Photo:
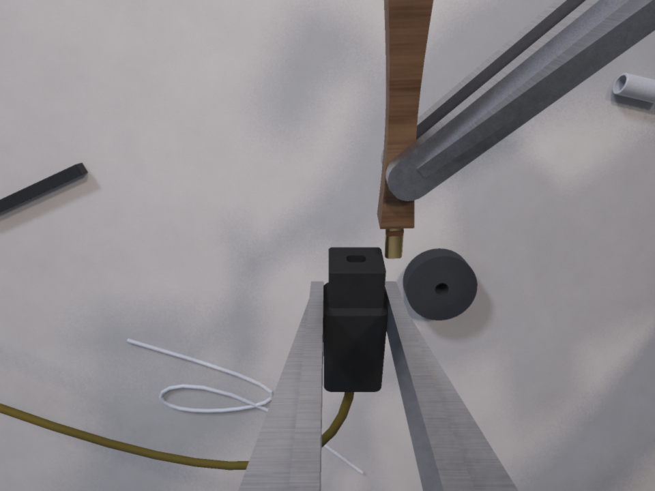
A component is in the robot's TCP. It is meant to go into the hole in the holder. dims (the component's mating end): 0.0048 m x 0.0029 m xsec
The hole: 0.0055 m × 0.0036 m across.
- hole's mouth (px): (356, 258)
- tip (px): (393, 255)
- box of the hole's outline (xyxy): [346, 255, 366, 262]
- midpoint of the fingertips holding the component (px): (389, 181)
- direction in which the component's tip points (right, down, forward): [0.03, 0.85, 0.53]
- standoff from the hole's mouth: 1.0 mm
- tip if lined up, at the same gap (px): (356, 255)
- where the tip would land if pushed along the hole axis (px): (392, 258)
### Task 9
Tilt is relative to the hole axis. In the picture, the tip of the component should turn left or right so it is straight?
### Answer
left
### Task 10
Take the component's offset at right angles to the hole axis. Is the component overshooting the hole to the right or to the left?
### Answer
right
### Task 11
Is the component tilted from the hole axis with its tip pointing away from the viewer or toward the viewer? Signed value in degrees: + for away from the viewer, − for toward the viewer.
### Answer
2
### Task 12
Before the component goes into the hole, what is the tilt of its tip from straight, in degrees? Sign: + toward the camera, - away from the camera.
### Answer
-2°
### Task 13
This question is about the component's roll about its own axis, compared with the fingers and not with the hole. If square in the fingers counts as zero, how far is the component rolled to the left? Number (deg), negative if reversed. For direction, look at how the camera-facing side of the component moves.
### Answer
0
